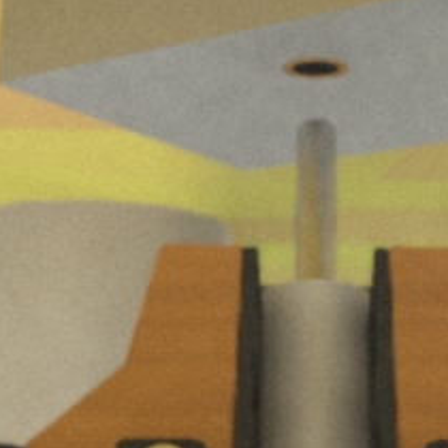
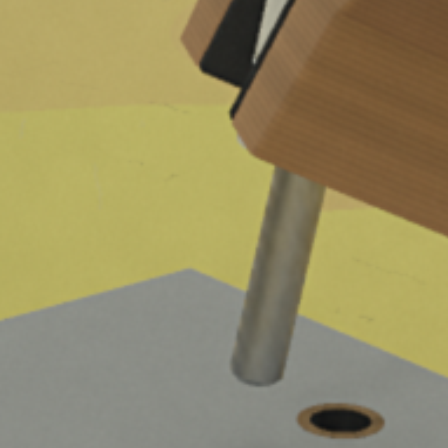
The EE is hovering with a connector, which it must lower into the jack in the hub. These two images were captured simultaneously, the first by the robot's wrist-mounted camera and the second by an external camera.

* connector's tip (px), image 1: (316, 123)
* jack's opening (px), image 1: (315, 68)
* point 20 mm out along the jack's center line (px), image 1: (314, 272)
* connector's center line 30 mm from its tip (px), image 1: (315, 423)
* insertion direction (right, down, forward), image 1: [0.00, -0.95, 0.32]
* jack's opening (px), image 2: (340, 421)
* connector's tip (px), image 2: (254, 379)
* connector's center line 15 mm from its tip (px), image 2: (297, 188)
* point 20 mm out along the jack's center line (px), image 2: (360, 168)
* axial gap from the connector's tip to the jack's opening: 3.7 mm
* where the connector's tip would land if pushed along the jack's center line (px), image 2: (251, 426)
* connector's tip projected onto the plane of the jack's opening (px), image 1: (316, 88)
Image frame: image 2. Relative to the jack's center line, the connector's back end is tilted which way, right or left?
right
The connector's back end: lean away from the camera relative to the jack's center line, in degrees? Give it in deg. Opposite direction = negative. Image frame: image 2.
1.9
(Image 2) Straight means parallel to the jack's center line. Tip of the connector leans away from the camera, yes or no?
No
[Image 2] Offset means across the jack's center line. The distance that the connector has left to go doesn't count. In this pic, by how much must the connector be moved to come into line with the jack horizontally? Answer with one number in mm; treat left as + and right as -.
-6.6 mm
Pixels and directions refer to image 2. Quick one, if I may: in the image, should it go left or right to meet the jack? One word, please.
right
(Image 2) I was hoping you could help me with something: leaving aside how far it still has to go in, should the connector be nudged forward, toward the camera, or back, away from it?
back
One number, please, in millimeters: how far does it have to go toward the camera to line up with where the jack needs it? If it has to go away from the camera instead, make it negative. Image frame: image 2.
-1.7 mm
